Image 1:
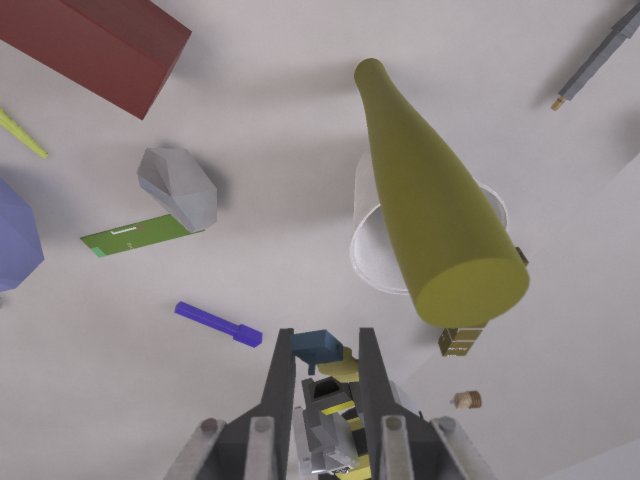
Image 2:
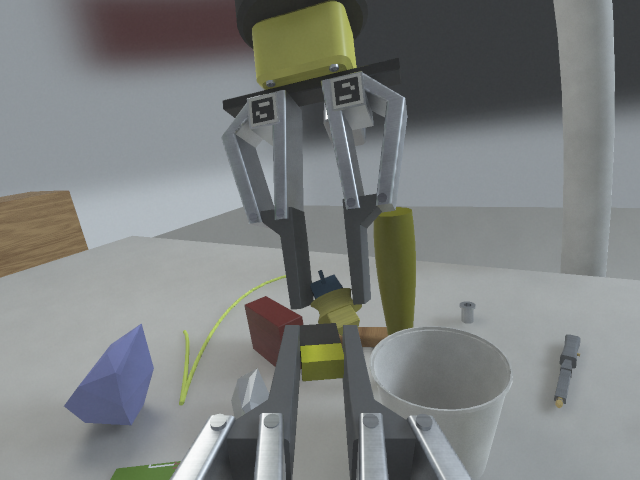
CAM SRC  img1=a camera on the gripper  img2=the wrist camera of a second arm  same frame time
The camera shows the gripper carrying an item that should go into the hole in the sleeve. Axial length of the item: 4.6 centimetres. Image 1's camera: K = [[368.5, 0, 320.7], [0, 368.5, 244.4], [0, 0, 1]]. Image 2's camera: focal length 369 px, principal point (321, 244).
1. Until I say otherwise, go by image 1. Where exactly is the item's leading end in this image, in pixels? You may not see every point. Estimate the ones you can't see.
(353, 376)

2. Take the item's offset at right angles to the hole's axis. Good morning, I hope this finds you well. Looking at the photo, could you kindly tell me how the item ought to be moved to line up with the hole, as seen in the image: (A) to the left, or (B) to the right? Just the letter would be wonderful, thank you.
A

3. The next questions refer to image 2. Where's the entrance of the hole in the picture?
(317, 332)

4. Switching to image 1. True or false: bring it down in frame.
True

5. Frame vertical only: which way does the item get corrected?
Toward the bottom

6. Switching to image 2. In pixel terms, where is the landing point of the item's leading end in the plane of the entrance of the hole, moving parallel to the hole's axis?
(349, 331)

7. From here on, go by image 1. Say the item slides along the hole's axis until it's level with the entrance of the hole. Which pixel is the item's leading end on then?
(354, 377)

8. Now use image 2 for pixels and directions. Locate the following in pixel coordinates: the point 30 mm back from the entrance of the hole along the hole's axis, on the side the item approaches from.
(311, 296)

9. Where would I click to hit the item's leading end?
(348, 329)

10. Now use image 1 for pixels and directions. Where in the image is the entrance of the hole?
(325, 388)

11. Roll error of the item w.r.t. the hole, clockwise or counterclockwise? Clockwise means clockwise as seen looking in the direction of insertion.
Clockwise

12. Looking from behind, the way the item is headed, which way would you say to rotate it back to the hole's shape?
Counterclockwise.

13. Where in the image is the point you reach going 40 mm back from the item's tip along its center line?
(314, 345)

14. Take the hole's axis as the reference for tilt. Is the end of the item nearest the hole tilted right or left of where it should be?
right

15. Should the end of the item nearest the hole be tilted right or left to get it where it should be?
left

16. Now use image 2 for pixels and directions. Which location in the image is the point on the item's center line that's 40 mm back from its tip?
(325, 288)
